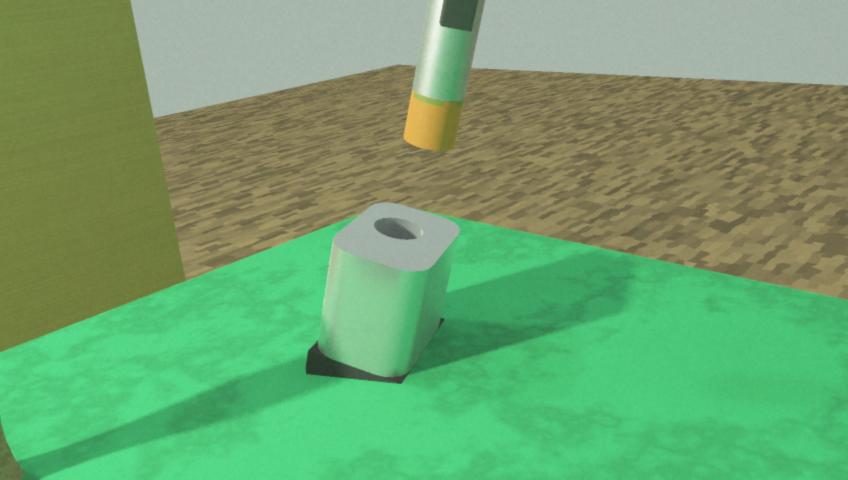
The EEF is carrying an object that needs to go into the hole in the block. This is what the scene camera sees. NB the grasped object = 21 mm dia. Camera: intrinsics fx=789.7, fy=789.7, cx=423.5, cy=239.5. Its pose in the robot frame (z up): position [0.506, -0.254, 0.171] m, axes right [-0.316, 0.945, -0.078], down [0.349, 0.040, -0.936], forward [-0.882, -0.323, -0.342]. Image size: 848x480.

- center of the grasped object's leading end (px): (429, 142)
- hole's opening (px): (398, 228)
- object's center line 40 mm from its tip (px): (448, 43)
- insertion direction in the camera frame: [-0.18, 0.89, 0.42]
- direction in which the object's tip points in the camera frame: [-0.18, 0.89, 0.42]
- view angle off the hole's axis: 66°
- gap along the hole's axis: 46.3 mm
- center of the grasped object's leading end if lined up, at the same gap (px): (416, 129)
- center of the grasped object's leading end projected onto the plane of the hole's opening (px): (409, 244)
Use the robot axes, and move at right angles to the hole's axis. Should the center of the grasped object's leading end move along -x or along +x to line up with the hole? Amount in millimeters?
-x, 11.9 mm
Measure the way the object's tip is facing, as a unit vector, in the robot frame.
[0.00, -0.27, -0.96]
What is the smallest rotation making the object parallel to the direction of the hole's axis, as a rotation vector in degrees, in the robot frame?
[0, 0, 0]
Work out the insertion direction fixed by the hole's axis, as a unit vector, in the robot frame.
[0.00, -0.27, -0.96]
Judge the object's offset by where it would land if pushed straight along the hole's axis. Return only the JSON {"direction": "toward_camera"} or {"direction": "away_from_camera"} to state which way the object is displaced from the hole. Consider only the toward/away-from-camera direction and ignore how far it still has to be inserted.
{"direction": "toward_camera"}
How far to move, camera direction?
14.0 mm away from the camera.
